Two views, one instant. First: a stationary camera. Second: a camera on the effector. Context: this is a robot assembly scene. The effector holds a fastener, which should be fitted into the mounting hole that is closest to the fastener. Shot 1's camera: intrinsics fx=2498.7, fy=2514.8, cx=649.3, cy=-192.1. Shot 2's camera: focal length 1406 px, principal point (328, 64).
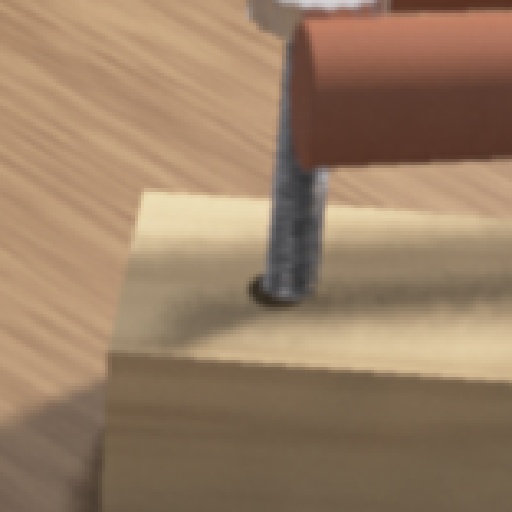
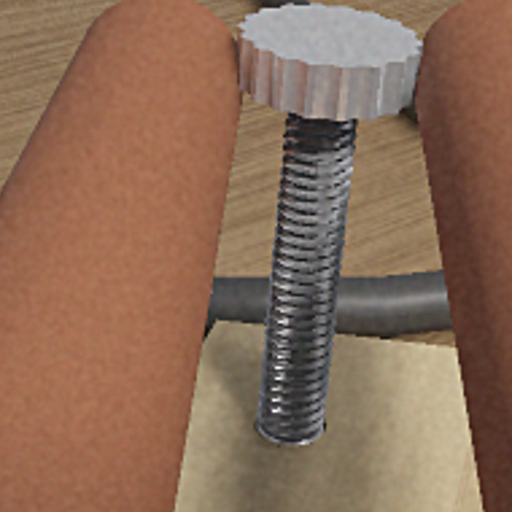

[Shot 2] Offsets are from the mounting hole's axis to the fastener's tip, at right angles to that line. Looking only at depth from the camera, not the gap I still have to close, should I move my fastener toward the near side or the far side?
Toward the far side.
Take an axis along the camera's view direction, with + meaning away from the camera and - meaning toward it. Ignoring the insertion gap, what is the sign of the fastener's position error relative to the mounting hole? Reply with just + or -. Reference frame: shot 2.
-
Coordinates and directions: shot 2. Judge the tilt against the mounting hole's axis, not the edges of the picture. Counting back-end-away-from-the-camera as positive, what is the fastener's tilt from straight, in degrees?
-2.0 degrees
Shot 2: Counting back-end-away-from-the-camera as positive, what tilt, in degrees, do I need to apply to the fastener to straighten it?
2.0 degrees
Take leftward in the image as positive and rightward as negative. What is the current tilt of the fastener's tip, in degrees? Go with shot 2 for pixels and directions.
5.5°
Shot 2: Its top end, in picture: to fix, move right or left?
left
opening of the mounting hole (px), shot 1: (278, 290)
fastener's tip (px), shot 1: (290, 286)
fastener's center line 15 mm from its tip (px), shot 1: (304, 137)
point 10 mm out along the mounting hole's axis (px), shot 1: (285, 198)
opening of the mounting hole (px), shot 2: (290, 424)
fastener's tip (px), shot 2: (289, 428)
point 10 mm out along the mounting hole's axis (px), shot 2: (289, 302)
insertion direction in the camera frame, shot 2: [0.00, 0.95, 0.32]
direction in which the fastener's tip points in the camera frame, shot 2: [-0.10, 0.93, 0.35]
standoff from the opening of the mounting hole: 0 mm
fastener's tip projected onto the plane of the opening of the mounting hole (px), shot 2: (289, 433)
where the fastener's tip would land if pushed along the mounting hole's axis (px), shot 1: (290, 289)
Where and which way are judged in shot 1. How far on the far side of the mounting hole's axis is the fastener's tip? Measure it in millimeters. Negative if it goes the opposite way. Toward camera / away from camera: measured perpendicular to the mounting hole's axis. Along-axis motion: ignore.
0
